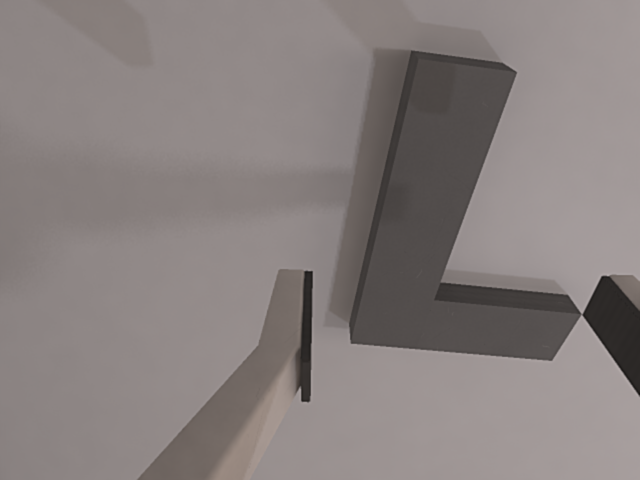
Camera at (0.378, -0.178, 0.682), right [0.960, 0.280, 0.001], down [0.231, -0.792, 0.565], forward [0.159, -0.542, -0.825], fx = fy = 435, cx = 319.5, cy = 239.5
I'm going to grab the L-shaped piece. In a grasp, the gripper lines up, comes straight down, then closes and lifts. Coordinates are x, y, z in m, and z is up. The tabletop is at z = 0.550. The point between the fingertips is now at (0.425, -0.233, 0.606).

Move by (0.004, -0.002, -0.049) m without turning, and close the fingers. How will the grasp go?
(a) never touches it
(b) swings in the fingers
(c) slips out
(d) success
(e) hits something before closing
d

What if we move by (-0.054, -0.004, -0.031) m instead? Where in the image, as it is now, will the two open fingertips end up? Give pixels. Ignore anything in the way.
(121, 183) and (355, 187)

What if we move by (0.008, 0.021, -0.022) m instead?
(369, 176) and (626, 181)

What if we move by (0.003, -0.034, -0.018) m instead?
(292, 332) and (500, 335)

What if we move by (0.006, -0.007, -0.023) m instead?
(326, 260) and (550, 264)

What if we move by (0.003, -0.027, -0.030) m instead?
(300, 292) and (498, 295)

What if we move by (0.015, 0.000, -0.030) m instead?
(365, 234) and (583, 238)
